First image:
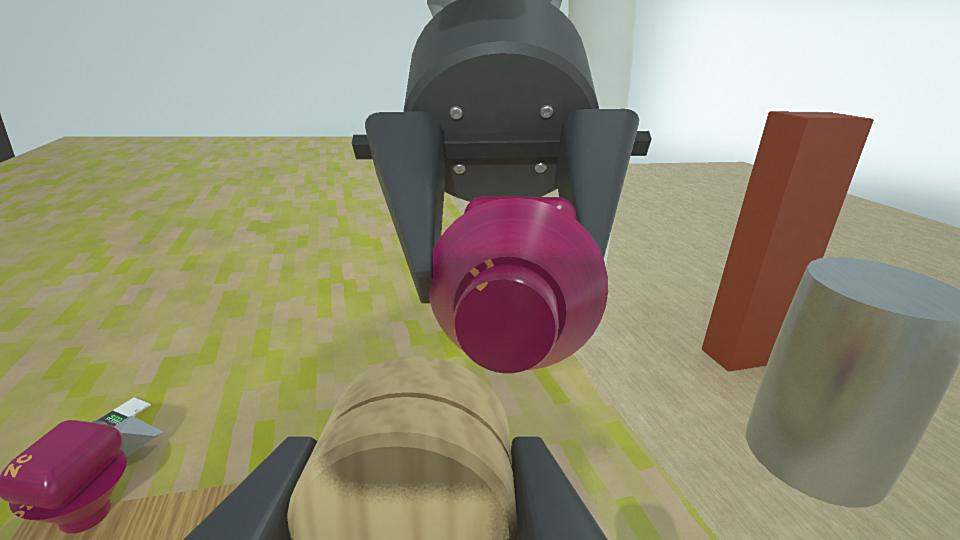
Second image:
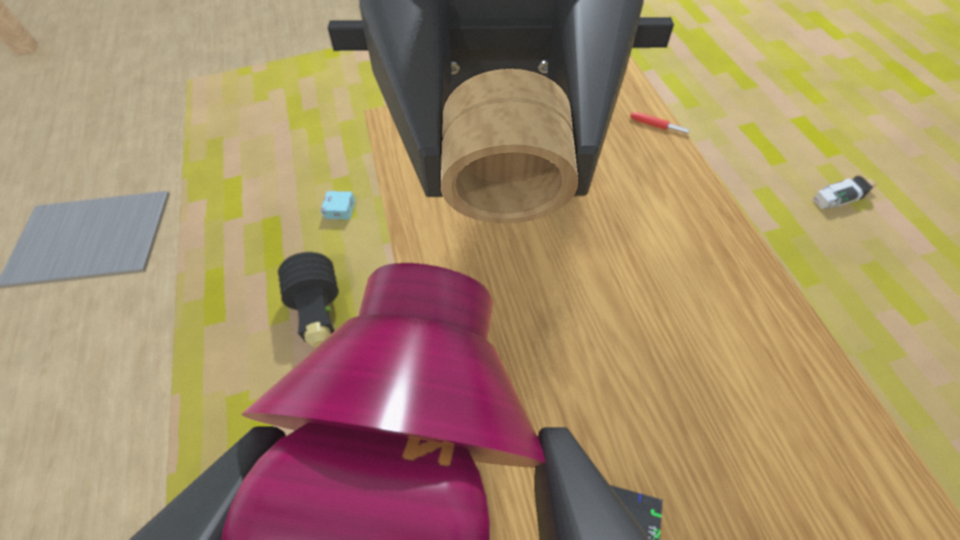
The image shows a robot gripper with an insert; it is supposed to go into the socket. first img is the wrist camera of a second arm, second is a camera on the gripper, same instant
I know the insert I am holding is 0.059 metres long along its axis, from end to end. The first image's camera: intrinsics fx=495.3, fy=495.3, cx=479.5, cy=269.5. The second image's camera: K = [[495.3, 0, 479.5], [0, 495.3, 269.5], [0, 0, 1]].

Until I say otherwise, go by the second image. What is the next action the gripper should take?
Swing the insert's tail end 9° right, pivoting on its tip. Shift the insert 17.7 mm right and 8.7 mm to the far side. Then guide it straight in.
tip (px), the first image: (504, 327)
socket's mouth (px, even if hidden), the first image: (420, 436)
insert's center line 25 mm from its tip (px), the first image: (513, 295)
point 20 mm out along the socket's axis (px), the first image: (430, 382)
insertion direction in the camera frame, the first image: [0.00, 0.30, -0.95]
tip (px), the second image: (431, 288)
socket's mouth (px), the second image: (508, 188)
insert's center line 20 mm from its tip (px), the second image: (412, 384)
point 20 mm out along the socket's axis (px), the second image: (511, 260)
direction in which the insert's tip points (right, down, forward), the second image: [0.15, -0.91, 0.40]
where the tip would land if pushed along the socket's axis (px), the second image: (436, 167)
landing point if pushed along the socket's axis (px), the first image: (512, 395)
